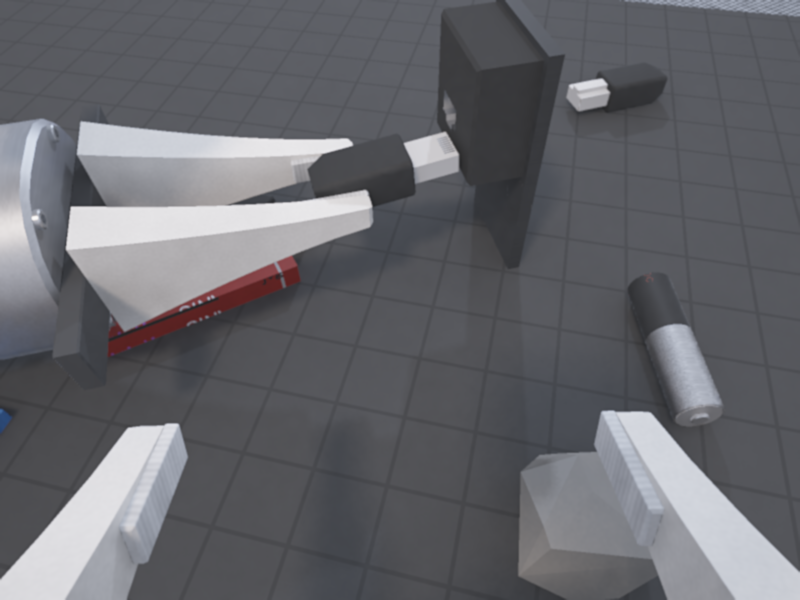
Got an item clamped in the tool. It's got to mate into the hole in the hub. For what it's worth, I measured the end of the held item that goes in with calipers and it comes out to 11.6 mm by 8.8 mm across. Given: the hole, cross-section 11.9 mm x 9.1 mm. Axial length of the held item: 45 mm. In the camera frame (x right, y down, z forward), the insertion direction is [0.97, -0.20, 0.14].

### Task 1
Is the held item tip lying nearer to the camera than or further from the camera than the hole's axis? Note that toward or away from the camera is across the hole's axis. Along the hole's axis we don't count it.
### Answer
Nearer
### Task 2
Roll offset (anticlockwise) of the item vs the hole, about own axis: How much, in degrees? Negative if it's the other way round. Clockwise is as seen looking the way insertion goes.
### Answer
-2
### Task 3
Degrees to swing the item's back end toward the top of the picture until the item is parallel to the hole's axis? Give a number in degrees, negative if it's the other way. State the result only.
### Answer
5
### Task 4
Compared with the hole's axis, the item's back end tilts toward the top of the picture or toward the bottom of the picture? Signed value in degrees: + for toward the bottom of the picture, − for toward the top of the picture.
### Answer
5
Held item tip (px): (452,151)
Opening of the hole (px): (449,110)
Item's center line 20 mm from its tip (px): (392,168)
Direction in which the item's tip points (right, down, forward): [0.95, -0.29, 0.11]
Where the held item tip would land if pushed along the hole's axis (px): (458,150)
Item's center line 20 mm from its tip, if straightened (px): (390,162)
